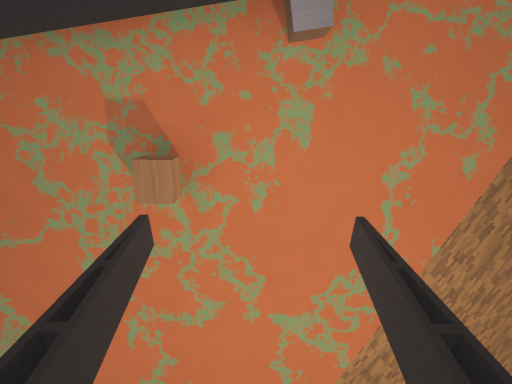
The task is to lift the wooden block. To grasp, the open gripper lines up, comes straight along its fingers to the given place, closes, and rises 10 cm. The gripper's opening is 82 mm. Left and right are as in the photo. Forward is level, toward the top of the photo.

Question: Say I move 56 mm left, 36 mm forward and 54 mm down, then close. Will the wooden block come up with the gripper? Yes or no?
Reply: No

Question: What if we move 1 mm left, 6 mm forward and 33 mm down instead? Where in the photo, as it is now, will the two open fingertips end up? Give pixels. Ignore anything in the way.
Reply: (171, 194) and (330, 196)

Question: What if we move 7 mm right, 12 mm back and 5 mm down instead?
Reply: (174, 251) and (363, 253)

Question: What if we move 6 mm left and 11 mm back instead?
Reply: (138, 255) and (335, 256)

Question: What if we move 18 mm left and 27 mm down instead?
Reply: (134, 210) and (298, 211)

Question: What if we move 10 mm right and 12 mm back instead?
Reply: (177, 257) and (373, 259)

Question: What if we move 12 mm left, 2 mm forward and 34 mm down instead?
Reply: (151, 201) and (308, 203)

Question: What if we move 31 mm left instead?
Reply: (75, 230) and (277, 232)
